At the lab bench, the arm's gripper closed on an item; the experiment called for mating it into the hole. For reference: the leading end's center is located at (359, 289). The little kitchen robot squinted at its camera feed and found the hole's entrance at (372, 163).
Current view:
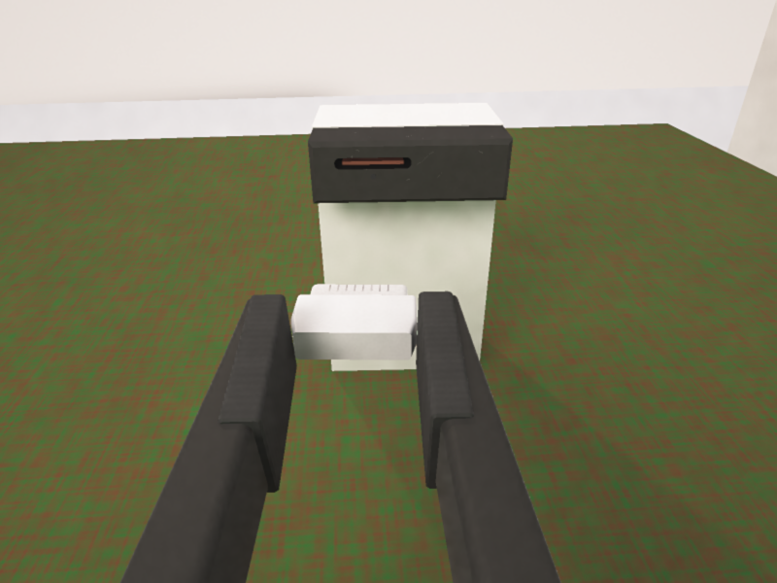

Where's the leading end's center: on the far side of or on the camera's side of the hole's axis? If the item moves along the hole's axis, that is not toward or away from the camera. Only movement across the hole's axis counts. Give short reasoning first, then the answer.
Leading end at (359, 289), hole at (372, 163)
Gap along the axis ≈ 58.6 mm
Pushed straight in, it lands at (363, 212)
Its miss has a component of 49.4 px away from the camera
Scale that way ≈ 2.49 px/mm
Offset = 49.4 / 2.49 = 19.8 mm
=> far side

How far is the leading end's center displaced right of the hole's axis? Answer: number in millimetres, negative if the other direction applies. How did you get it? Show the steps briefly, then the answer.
Leading end at (359, 289), hole at (372, 163)
Gap along the axis ≈ 58.6 mm
Pushed straight in, it lands at (363, 212)
Its miss has a component of 7.8 px left
Scale that way ≈ 2.62 px/mm
Offset = 7.8 / 2.62 = 3.0 mm
=> -3.0
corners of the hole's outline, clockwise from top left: (334, 158), (411, 157), (410, 168), (335, 169)
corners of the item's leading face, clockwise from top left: (312, 283), (406, 284), (406, 295), (313, 295)
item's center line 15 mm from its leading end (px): (356, 318)
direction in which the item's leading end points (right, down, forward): [0.02, -0.53, 0.85]
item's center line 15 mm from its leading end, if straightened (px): (358, 318)
